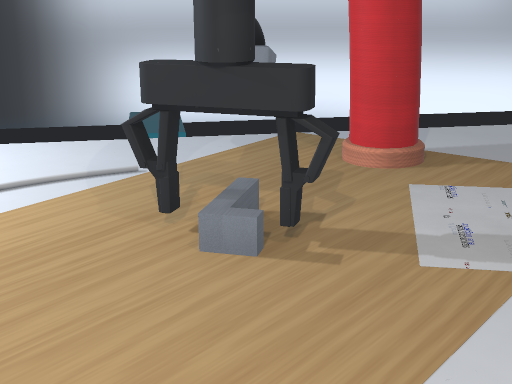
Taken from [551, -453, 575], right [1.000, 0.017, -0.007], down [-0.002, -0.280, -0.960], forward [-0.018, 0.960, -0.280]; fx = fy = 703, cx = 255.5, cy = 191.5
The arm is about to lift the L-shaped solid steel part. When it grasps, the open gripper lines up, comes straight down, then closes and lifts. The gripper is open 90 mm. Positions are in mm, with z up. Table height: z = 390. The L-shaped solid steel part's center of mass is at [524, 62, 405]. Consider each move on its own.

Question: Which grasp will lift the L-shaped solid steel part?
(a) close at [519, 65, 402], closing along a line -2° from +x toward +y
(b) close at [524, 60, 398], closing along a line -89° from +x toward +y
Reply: (a)

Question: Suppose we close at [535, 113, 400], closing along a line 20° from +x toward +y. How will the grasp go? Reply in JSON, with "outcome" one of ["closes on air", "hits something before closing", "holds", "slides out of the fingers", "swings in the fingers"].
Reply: {"outcome": "swings in the fingers"}

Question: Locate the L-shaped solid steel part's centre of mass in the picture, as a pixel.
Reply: [233, 215]

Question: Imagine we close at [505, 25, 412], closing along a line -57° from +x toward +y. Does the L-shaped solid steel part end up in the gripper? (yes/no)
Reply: no

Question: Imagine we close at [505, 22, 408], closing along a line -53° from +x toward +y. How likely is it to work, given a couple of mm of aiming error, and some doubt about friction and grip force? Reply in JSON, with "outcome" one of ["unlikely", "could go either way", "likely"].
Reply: {"outcome": "unlikely"}

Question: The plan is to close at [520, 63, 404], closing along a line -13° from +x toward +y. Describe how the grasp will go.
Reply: It's held firmly, and lifts cleanly.
